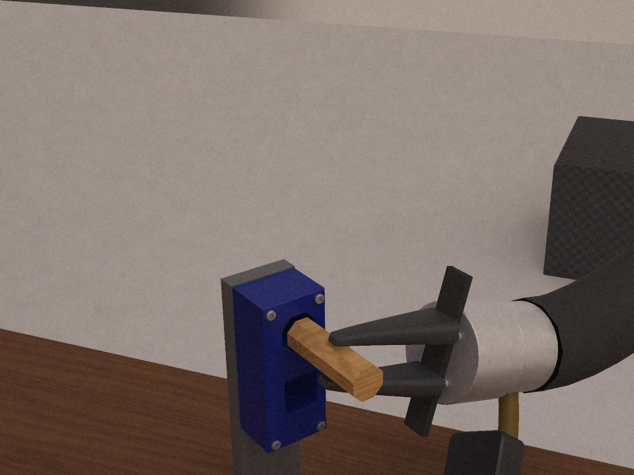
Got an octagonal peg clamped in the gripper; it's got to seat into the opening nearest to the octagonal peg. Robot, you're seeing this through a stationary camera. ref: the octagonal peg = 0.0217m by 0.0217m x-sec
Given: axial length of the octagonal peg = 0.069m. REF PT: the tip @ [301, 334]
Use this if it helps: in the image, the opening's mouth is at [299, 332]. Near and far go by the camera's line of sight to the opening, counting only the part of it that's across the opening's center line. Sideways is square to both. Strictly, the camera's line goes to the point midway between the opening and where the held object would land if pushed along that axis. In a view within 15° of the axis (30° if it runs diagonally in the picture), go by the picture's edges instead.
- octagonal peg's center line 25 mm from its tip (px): [324, 350]
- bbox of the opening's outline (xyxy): [282, 314, 315, 351]
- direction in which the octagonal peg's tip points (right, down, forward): [-0.57, -0.34, 0.75]
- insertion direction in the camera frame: [-0.57, -0.34, 0.75]
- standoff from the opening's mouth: 2.7 mm
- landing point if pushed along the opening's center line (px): [299, 332]
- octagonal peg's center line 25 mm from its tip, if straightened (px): [324, 350]
